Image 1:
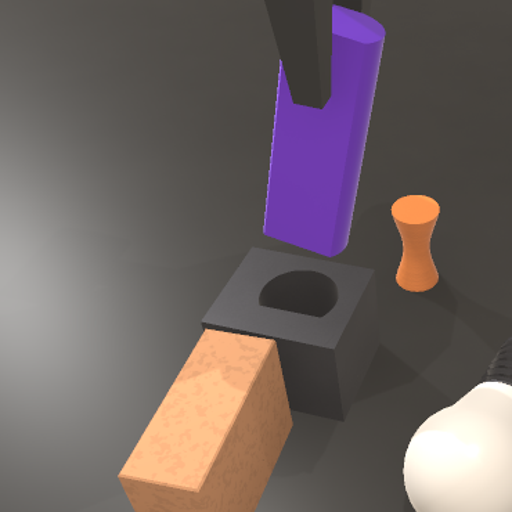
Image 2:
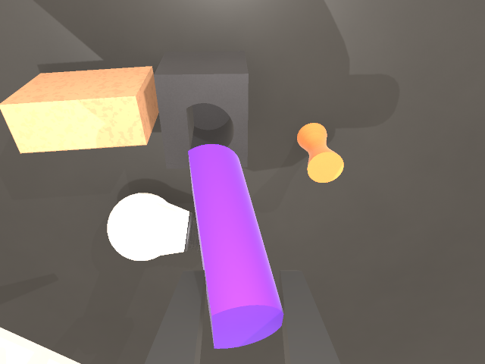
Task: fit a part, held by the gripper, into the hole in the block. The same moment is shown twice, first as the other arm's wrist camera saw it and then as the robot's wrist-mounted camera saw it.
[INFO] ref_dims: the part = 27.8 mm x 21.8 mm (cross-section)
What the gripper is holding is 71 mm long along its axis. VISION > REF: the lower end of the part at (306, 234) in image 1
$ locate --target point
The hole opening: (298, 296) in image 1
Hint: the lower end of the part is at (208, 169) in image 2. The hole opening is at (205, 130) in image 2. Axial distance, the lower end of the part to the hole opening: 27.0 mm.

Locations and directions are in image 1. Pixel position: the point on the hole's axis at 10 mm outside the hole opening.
(295, 274)
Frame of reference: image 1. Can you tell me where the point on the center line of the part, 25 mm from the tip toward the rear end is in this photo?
(315, 167)
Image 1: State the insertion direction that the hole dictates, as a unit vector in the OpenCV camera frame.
[0.00, 0.69, 0.72]
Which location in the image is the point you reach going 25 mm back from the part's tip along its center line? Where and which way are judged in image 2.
(217, 213)
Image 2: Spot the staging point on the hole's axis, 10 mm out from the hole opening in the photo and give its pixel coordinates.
(204, 140)
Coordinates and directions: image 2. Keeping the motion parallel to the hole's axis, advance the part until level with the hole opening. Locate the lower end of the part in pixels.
(210, 140)
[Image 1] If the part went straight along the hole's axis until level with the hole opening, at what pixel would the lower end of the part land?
(315, 294)
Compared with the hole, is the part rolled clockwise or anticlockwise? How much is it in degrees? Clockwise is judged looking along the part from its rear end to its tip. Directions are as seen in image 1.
0°
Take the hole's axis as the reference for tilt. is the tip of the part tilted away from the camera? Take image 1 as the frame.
no
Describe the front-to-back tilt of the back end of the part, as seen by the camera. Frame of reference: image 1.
Leaning away from the camera
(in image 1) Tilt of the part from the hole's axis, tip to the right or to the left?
left
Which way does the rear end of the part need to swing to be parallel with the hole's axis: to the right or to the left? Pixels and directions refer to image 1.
left
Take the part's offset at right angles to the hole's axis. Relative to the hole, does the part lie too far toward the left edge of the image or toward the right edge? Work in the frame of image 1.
It lies too far toward the right edge.
